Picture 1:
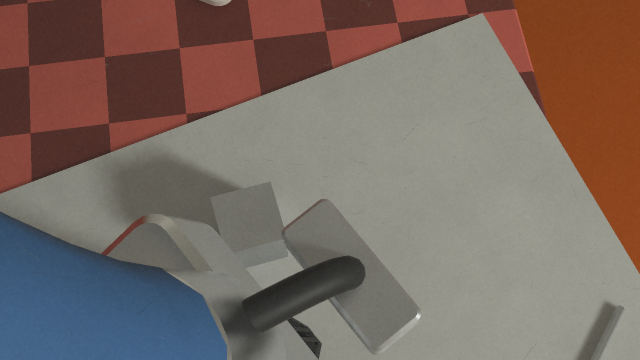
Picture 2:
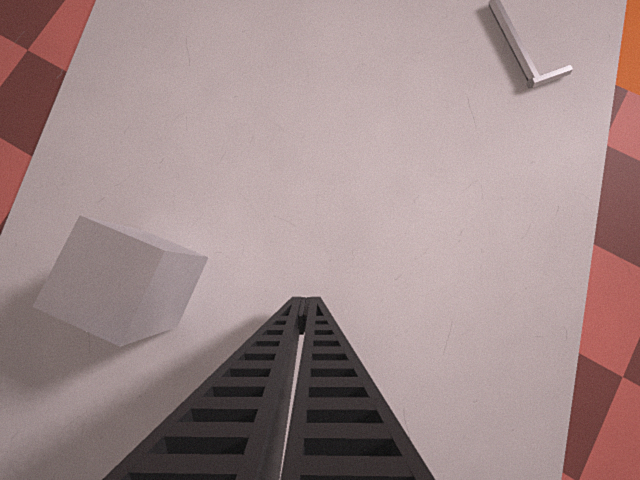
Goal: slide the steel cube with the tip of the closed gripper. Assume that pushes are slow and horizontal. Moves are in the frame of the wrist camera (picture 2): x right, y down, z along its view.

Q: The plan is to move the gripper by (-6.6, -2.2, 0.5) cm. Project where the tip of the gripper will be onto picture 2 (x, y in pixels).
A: (162, 256)

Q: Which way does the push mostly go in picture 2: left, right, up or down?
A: left

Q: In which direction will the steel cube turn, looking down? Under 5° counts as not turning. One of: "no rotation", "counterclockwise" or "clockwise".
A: counterclockwise
